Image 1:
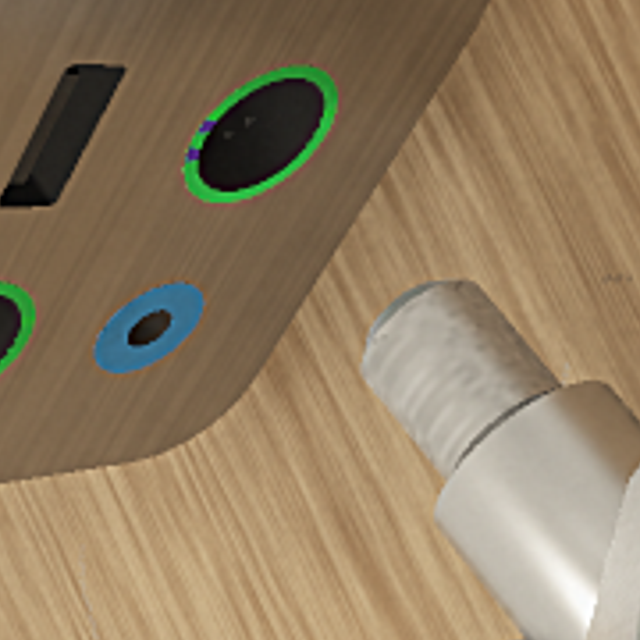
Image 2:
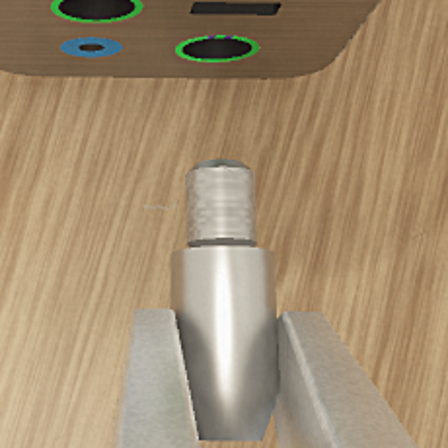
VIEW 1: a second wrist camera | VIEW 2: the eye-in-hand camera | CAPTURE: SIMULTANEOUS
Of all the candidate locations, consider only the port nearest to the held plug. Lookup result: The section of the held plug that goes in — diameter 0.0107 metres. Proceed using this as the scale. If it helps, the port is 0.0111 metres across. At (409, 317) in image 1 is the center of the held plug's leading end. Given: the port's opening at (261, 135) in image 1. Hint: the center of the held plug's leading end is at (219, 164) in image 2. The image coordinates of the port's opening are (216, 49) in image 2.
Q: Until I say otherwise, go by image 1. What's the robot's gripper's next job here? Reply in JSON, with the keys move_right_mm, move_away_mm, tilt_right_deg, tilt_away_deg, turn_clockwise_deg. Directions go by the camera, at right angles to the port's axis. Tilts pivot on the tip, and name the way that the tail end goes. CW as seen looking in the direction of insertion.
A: {"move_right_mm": 0.0, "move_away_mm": 0.0, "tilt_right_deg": 0, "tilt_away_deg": 0, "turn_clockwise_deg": 0}
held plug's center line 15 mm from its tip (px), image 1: (534, 470)
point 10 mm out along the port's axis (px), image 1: (339, 231)
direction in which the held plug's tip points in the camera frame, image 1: [-0.62, -0.75, 0.24]
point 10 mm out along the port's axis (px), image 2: (218, 109)
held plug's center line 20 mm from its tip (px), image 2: (222, 293)
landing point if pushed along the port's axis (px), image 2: (216, 48)
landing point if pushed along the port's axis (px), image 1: (261, 135)
